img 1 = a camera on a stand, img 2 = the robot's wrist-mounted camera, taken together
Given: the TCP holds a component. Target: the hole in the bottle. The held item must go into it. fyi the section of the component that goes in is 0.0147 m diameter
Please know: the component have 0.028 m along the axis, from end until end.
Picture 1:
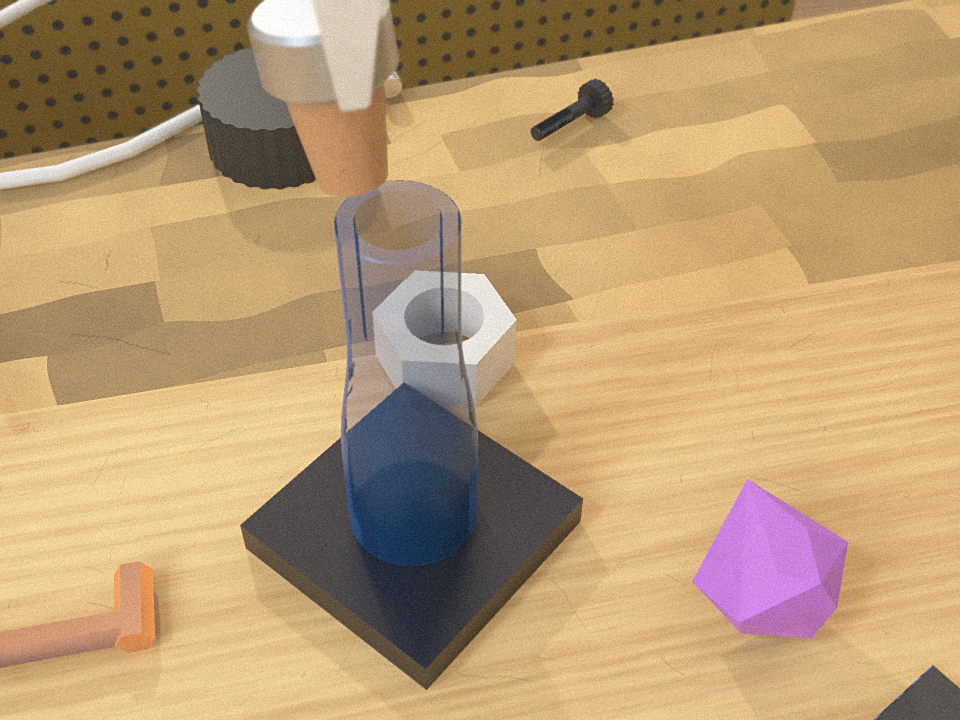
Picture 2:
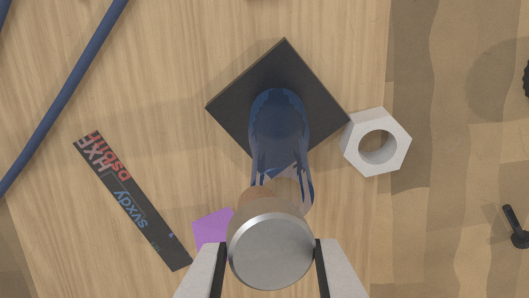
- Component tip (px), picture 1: (353, 177)
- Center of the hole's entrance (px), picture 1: (397, 219)
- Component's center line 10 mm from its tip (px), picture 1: (341, 121)
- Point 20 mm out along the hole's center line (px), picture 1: (392, 125)
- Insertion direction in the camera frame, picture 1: [-0.01, 0.67, 0.74]
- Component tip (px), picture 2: (257, 202)
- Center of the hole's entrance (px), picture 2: (281, 197)
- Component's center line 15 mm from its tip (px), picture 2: (264, 227)
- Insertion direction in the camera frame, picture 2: [0.01, -0.39, 0.92]
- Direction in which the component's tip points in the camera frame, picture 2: [-0.15, -0.30, 0.94]
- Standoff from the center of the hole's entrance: 16.4 mm
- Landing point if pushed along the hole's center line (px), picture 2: (258, 177)
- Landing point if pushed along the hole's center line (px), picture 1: (360, 254)

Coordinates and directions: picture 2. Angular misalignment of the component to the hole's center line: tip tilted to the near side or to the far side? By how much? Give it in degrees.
5.7 degrees to the far side

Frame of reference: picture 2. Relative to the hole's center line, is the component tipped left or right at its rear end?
Right

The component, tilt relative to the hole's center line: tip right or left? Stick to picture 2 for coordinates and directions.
Left

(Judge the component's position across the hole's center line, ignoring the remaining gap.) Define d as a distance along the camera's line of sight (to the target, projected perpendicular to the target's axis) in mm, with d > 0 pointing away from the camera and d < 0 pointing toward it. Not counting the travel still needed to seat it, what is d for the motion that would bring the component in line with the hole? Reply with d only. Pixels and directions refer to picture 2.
7.4

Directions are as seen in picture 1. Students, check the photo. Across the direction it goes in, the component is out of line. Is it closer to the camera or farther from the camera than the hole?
Closer

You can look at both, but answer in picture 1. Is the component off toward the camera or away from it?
toward

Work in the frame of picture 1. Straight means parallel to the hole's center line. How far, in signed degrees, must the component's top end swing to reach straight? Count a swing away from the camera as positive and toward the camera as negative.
-9.0°

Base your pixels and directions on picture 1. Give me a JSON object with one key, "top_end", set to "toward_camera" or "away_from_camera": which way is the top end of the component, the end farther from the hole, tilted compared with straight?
{"top_end": "away_from_camera"}
